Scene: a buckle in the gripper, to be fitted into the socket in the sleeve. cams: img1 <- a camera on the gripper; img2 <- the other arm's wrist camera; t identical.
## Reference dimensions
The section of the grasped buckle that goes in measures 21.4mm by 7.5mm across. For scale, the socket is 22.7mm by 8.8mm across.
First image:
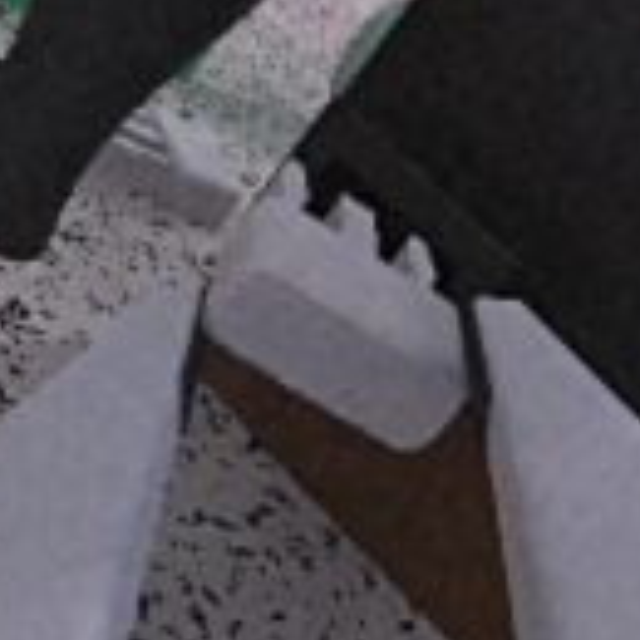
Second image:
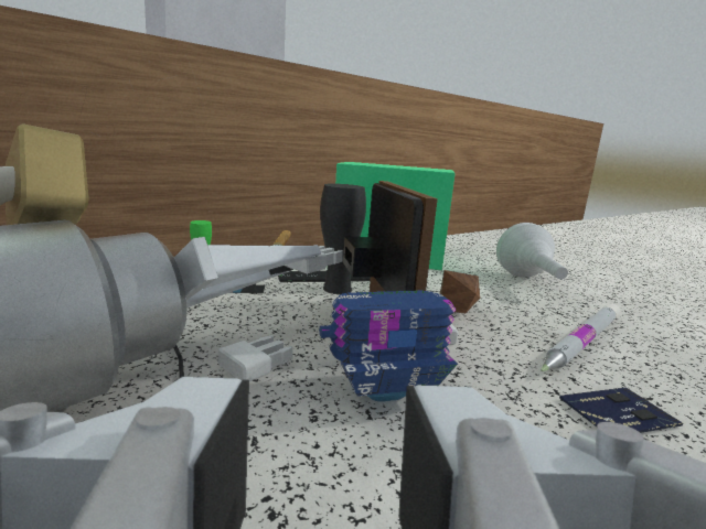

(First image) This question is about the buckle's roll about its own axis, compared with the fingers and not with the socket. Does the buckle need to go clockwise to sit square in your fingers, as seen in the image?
No
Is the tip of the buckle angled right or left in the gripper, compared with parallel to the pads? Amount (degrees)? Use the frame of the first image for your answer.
0°
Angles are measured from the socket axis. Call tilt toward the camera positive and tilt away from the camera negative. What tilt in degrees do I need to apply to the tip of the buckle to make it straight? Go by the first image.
+27°
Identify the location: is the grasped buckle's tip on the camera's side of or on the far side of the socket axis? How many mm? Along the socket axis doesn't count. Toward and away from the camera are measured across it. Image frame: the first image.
0.8 mm to the camera's side
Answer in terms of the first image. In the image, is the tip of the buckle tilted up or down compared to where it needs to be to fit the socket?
up
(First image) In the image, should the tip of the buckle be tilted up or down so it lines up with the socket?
down
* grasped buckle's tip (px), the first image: (340, 227)
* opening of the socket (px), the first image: (375, 236)
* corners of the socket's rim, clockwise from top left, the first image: (335, 152), (461, 270), (417, 324), (295, 205)
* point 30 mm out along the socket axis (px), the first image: (249, 235)
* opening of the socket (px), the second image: (348, 255)
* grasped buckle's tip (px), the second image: (332, 253)
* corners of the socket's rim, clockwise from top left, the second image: (345, 245), (352, 253), (351, 266), (344, 257)
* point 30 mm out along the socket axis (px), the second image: (303, 255)
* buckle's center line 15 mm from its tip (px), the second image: (315, 257)
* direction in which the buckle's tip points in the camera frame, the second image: [0.70, -0.16, 0.70]
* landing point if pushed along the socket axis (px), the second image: (348, 253)
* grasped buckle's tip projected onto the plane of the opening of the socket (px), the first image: (381, 228)
